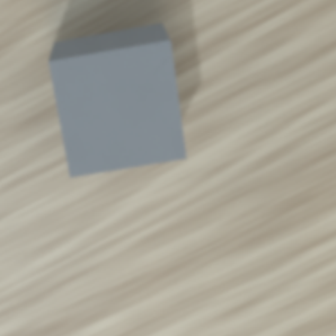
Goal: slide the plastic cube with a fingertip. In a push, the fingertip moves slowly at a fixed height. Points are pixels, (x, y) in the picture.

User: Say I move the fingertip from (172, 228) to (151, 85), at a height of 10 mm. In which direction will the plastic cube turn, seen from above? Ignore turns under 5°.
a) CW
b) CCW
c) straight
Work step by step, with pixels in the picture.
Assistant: In the picture, it goes mostly up.
The center of mass is at (117, 98). Projected to the push's height, it's at (116, 92).
The push's line passes right of the center of mass.
Pushing up, right of the center of mass, turns it counterclockwise.
Answer: b
